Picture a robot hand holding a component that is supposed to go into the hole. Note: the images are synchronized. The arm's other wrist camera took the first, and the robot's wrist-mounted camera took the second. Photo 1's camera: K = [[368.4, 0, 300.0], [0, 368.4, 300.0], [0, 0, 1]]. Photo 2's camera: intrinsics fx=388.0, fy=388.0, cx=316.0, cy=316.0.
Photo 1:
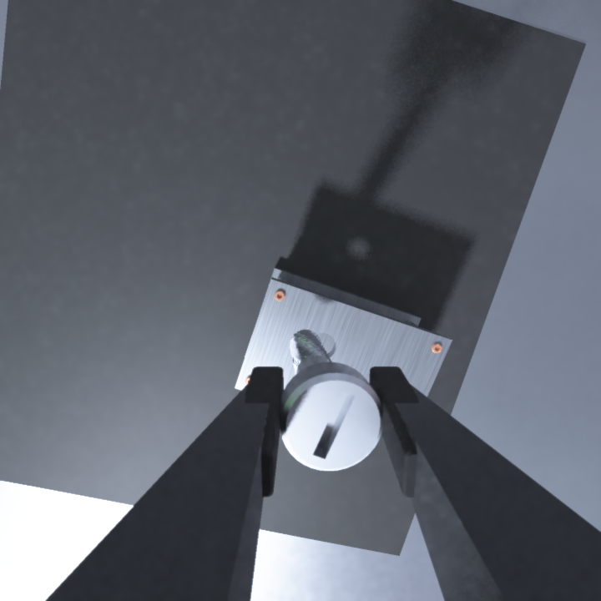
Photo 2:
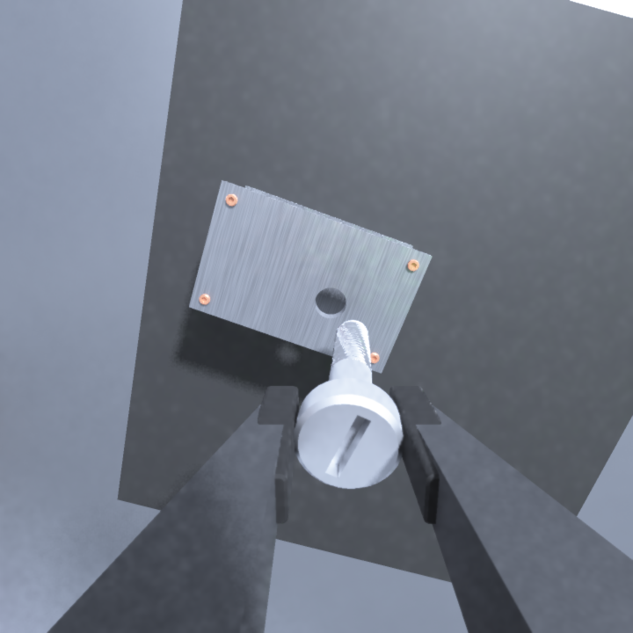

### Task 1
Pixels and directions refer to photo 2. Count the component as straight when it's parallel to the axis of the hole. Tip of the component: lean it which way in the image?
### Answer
Left

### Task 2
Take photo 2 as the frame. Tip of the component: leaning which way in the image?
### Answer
Right

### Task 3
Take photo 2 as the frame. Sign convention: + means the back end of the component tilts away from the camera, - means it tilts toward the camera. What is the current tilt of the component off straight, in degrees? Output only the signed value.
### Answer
+2

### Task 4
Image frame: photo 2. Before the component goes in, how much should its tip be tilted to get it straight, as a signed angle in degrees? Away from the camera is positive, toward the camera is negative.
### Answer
+2°

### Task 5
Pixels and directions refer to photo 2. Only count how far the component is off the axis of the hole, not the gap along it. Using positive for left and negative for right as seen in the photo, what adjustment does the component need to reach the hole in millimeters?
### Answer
+7.7 mm

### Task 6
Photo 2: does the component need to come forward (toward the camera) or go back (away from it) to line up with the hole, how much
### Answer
forward, 7.6 mm

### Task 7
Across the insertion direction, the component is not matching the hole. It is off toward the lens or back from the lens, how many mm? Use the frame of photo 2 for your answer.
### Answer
Back from the lens, 7.6 mm.
